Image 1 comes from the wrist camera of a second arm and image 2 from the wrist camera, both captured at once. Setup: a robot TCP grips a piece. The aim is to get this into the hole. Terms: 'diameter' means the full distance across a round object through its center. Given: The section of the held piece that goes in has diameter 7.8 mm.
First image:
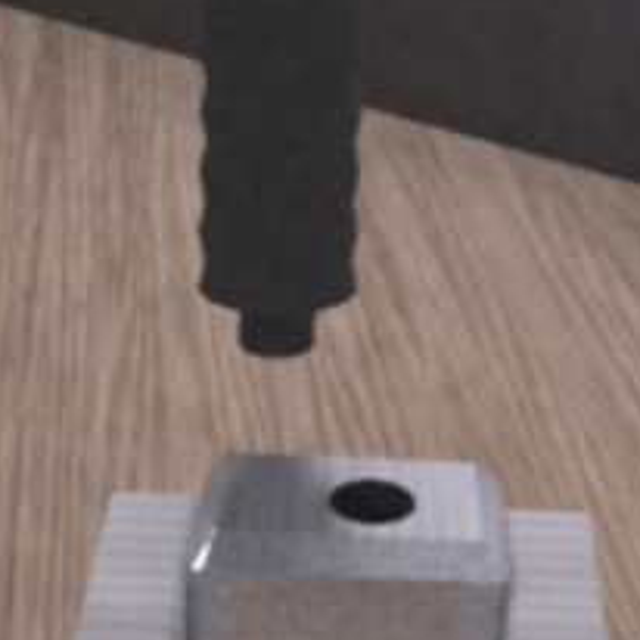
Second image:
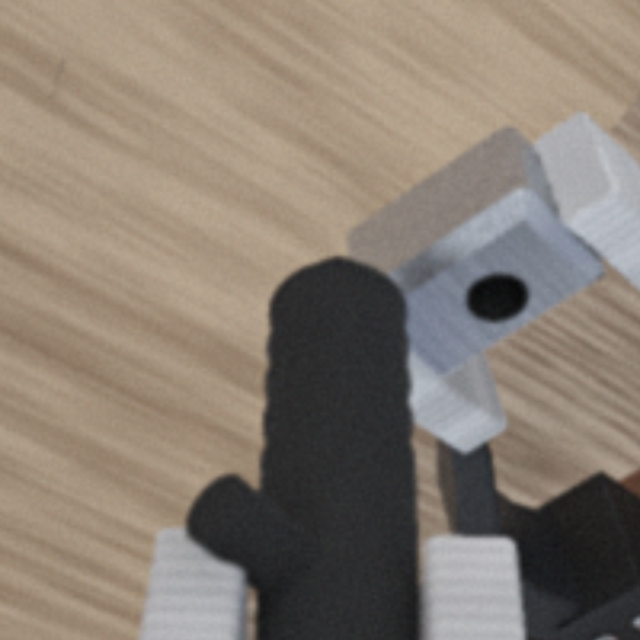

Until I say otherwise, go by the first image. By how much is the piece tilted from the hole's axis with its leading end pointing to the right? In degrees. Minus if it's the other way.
1

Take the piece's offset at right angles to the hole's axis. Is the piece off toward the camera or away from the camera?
away from the camera

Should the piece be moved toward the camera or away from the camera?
toward the camera

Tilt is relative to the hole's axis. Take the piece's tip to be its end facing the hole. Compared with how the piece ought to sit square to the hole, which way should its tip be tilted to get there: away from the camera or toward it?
Away from the camera

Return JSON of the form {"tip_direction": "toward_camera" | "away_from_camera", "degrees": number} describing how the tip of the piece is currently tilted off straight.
{"tip_direction": "toward_camera", "degrees": 3}
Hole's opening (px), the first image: x=372, y=501
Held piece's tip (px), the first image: x=276, y=344
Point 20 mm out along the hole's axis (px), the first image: x=383, y=295
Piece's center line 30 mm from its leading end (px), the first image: x=282, y=54
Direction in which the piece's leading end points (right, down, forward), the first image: [-0.03, 0.98, 0.21]
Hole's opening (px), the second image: x=497, y=297
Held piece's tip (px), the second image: x=338, y=281
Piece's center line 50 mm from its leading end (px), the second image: x=338, y=621
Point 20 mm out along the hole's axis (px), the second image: x=519, y=411
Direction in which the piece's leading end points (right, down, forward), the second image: [-0.02, -0.54, 0.84]
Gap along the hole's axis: 6 mm
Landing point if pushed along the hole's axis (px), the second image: x=335, y=249
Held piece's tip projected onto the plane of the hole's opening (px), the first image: x=274, y=398
